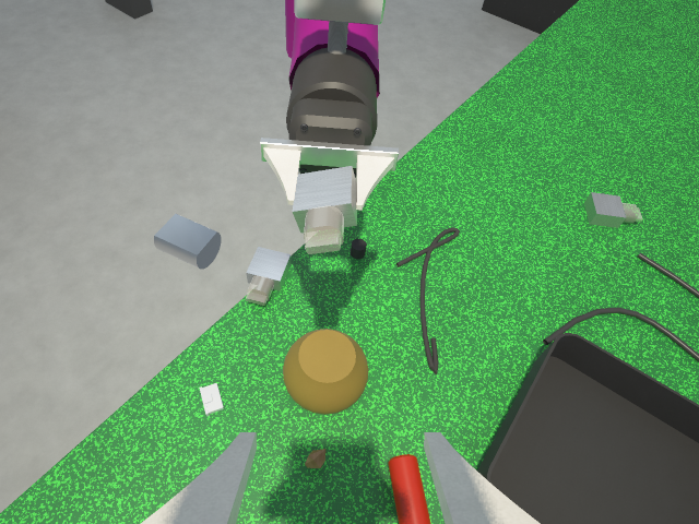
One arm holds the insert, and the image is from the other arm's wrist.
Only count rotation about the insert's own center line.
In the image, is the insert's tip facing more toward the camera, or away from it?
Toward

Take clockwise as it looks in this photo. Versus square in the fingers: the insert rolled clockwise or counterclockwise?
Counterclockwise

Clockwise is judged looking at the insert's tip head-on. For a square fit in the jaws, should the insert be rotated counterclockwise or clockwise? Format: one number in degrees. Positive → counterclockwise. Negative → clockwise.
-17

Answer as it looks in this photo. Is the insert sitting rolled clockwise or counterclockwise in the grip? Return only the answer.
Counterclockwise

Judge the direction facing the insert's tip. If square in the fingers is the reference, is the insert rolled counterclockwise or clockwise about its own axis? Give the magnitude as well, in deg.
Counterclockwise, 17°
